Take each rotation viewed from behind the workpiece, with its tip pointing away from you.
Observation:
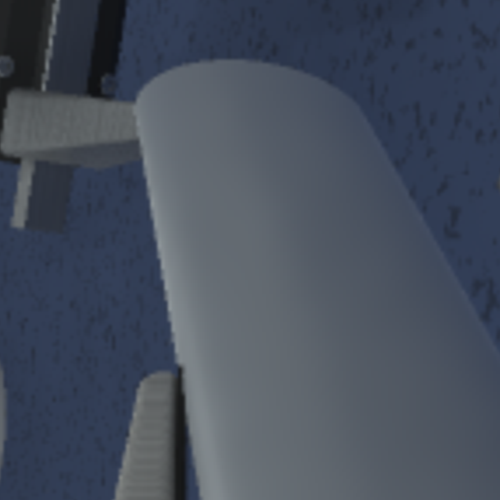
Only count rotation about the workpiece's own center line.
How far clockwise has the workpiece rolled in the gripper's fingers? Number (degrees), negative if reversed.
+11
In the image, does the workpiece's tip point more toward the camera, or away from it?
away
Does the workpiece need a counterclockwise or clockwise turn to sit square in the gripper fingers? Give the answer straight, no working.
counterclockwise
